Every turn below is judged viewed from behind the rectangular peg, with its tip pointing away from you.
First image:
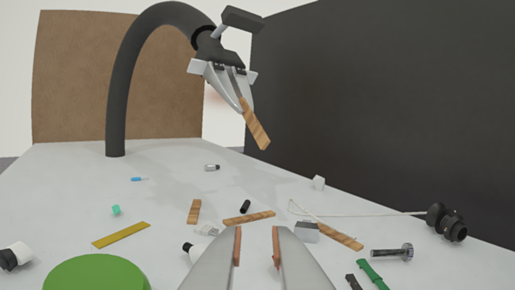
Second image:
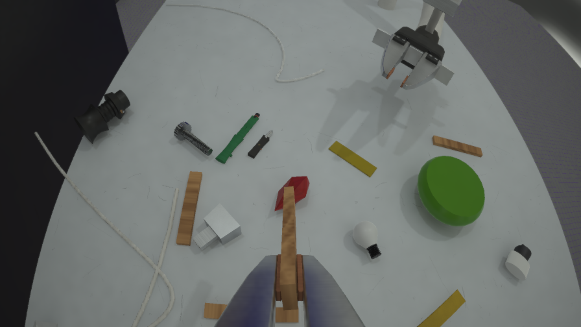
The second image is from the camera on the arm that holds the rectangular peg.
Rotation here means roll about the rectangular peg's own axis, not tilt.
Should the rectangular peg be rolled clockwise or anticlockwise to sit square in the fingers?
clockwise
